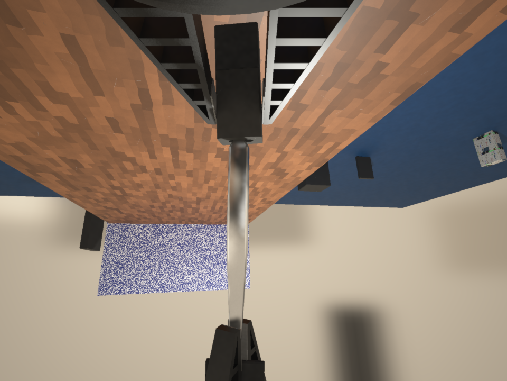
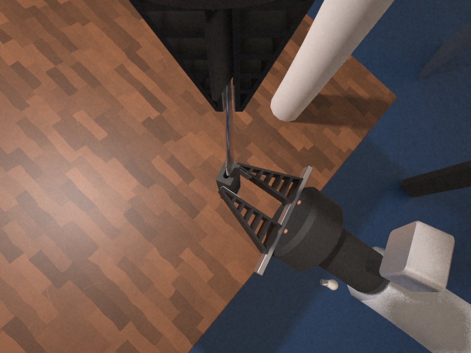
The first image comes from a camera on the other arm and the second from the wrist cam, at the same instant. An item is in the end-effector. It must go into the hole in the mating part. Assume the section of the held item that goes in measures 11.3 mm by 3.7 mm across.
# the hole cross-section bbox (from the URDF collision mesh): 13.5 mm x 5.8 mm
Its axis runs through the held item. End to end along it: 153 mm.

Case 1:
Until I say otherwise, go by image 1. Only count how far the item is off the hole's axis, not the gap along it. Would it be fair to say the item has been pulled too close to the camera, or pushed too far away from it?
pulled

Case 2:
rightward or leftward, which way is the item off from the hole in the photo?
leftward

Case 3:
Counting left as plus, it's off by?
1 mm

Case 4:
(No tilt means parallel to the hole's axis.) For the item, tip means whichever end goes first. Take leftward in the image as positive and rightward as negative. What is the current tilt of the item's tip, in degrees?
-3°

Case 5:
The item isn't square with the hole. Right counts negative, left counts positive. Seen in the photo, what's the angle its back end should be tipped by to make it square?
-3°
